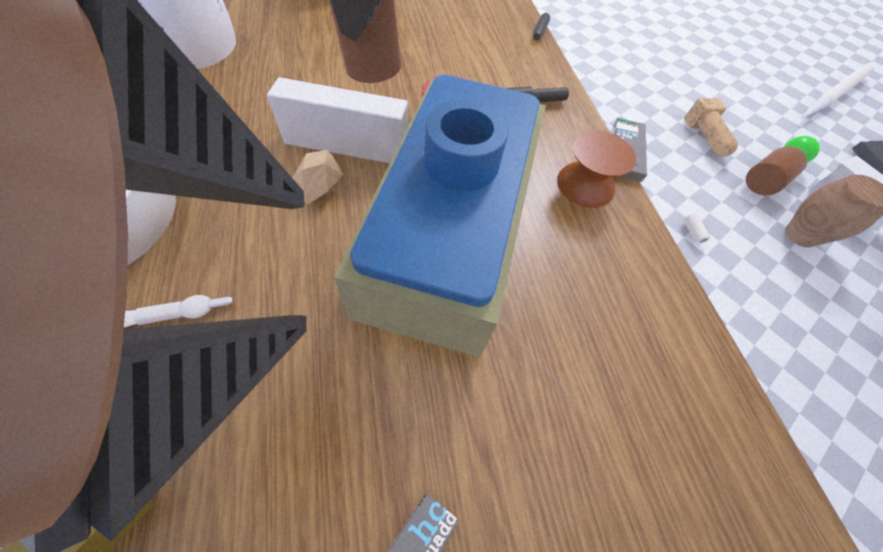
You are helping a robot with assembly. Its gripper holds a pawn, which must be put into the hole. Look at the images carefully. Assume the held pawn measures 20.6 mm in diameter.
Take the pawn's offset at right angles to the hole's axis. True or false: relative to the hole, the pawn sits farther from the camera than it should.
True

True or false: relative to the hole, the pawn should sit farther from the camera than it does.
False

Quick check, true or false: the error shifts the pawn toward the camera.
False

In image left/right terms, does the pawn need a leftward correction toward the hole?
No

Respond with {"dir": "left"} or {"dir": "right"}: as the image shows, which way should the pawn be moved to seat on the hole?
{"dir": "right"}

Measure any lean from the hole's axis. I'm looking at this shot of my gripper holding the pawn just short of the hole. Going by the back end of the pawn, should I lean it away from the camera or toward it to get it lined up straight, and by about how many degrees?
Toward the camera, 3°

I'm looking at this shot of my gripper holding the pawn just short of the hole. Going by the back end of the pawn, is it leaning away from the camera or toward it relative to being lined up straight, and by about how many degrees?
Away from the camera, 3°

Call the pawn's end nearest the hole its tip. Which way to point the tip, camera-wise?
Away from the camera.

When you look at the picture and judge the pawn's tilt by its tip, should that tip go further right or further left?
The tip should go further left.
